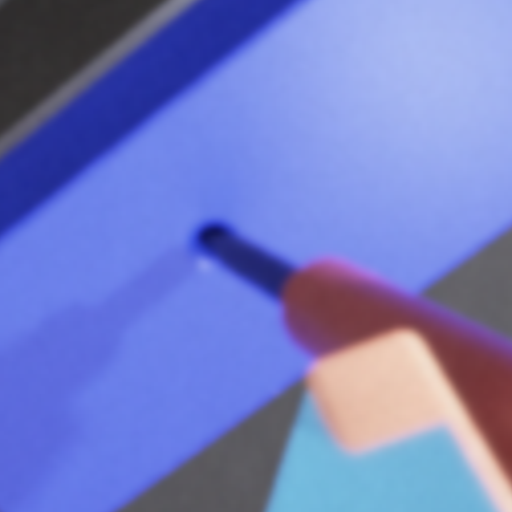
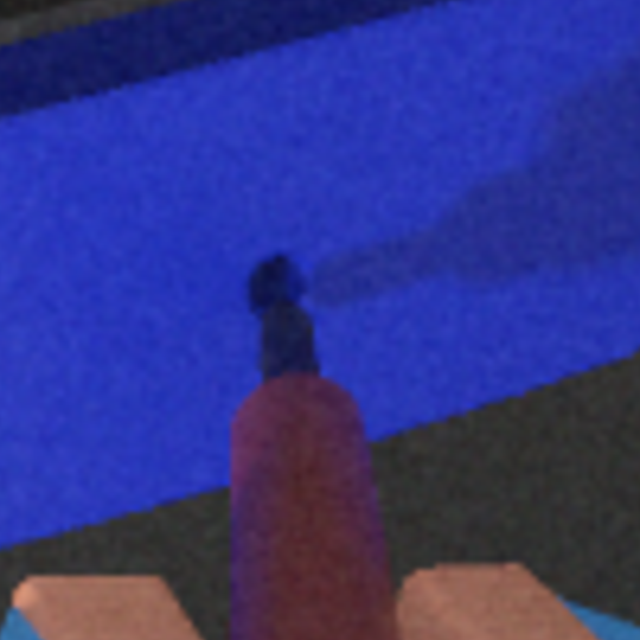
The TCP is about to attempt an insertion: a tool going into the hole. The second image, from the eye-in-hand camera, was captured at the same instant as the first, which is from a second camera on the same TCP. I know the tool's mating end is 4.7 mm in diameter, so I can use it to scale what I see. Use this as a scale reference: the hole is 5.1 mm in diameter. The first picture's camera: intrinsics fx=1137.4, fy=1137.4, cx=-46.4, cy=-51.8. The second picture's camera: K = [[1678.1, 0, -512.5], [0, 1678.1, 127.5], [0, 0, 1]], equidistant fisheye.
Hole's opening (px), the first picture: (214, 245)
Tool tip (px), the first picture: (211, 239)
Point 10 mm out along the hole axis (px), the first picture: (226, 284)
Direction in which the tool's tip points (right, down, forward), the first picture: [-0.17, 0.02, 0.99]
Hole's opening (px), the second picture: (282, 288)
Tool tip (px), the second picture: (281, 299)
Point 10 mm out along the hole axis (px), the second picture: (325, 322)
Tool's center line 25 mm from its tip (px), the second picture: (295, 416)
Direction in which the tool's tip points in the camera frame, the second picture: [0.39, -0.24, 0.89]
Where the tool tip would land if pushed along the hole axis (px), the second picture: (280, 298)
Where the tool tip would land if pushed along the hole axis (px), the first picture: (211, 238)
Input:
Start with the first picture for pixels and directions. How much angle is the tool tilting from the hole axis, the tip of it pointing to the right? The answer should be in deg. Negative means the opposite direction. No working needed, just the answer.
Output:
-17.6
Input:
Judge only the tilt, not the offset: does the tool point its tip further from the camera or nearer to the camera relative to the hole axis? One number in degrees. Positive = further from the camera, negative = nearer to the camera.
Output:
7.0
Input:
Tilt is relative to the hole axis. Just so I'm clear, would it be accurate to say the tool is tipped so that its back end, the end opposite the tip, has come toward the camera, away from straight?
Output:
Yes
